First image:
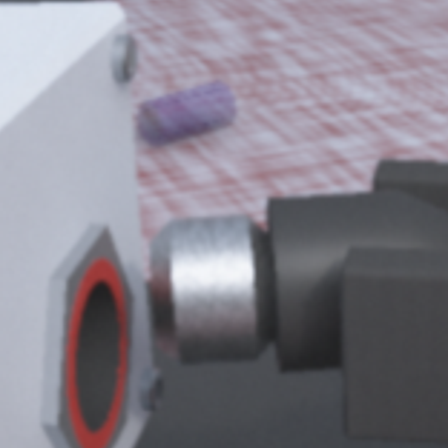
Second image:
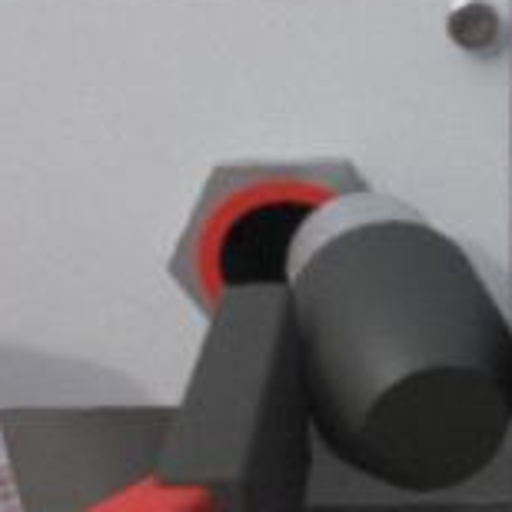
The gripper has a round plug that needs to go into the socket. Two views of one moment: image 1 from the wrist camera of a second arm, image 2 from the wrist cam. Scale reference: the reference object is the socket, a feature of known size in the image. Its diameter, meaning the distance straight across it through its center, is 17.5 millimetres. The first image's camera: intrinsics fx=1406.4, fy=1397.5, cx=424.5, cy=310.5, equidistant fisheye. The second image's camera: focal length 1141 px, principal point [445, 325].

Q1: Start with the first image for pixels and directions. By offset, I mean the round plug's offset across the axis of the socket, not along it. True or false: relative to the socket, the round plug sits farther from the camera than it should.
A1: True

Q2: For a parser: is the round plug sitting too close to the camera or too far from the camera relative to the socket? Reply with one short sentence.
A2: It is too far from the camera.

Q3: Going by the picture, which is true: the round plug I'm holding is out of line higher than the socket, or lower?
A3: higher

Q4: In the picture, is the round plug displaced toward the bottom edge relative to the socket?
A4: No

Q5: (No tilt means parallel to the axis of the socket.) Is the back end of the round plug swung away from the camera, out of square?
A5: Yes

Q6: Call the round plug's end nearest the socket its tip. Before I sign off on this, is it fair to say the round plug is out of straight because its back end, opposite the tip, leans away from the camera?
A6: Yes

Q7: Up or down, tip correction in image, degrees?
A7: Up 7°

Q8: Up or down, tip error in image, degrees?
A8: Down 7°

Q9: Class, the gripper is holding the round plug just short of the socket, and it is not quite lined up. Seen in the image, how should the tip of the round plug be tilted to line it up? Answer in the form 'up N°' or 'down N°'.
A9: up 7°
